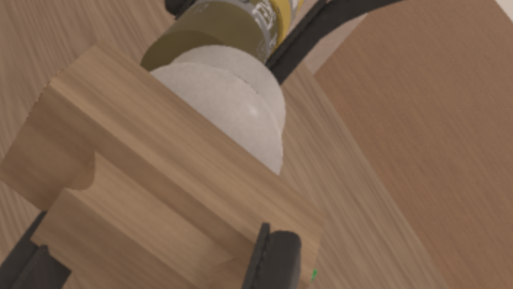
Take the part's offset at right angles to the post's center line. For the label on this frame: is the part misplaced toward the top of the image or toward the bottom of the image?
Bottom
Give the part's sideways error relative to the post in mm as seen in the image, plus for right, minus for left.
+5.8 mm
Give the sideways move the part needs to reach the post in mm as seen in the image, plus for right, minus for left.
-5.8 mm
